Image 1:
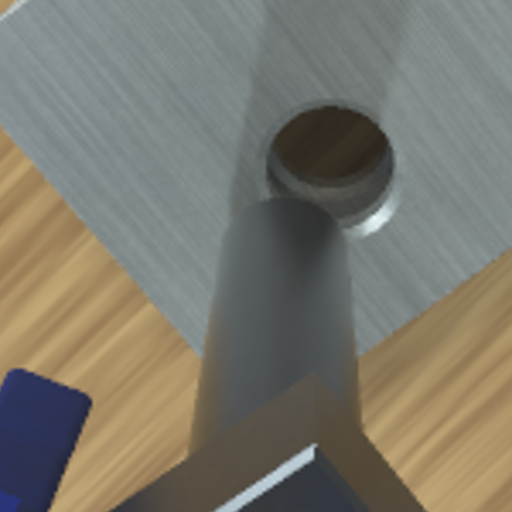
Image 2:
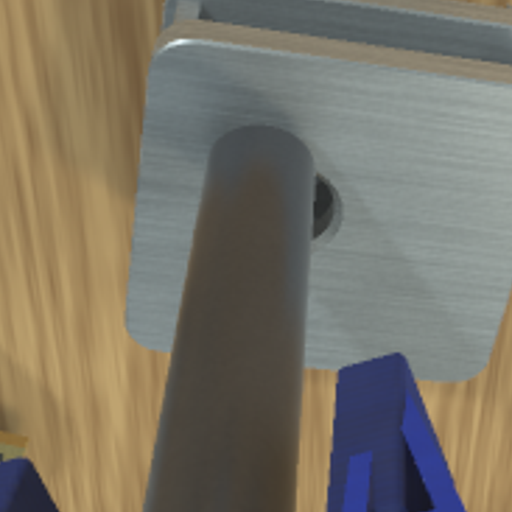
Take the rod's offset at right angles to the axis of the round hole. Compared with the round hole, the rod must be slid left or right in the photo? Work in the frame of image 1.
Right

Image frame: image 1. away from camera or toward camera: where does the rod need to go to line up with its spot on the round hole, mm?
toward camera, 9 mm

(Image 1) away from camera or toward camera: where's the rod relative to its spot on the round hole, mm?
away from camera, 9 mm
